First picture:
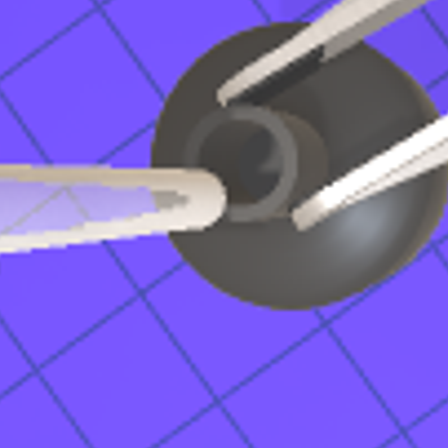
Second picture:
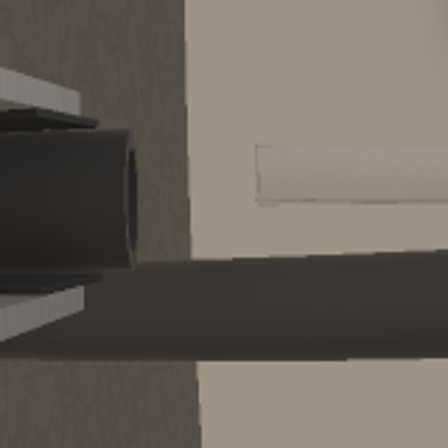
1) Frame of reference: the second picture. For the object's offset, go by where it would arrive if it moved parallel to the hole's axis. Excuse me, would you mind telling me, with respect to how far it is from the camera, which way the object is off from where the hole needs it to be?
Too far from the camera
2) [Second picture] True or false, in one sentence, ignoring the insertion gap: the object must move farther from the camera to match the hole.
False, it must not move farther from the camera.
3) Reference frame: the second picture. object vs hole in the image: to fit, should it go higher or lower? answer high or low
low
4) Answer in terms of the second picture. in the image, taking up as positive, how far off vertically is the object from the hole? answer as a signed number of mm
+3.1 mm
